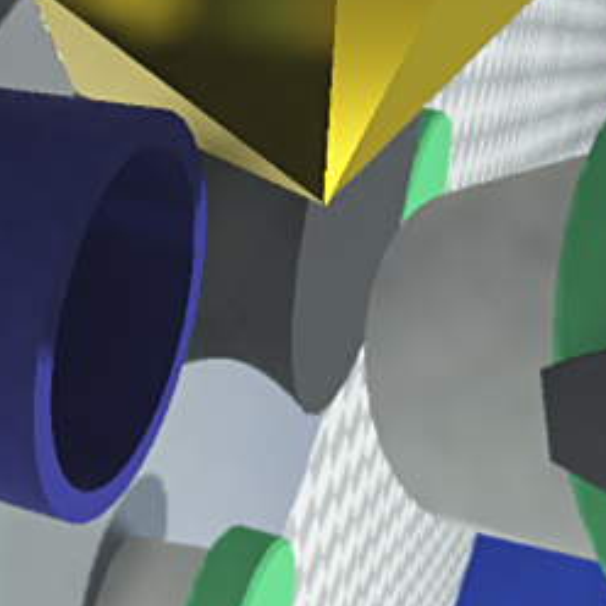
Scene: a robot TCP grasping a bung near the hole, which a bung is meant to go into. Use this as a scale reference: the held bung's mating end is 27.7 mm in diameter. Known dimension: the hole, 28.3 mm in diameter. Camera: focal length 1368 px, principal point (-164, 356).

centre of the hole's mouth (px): (128, 320)
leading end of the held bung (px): (470, 358)
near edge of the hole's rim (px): (61, 308)
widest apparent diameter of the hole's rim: 355 px
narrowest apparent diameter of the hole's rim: 123 px
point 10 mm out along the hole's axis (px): (252, 347)
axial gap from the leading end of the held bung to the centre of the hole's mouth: 25 mm
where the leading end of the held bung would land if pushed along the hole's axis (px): (149, 293)
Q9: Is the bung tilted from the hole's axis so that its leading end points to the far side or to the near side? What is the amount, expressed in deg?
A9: far side, 27°
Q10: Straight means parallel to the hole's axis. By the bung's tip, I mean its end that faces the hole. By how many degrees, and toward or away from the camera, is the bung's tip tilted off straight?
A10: 27 degrees, away from the camera.
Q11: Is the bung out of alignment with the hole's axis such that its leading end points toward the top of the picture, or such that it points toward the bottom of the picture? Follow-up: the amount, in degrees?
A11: down, 11°
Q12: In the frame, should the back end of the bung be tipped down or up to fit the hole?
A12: down
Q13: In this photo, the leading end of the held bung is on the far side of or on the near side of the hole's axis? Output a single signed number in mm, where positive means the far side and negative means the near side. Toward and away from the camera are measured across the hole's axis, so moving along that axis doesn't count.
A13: +3
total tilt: 29°
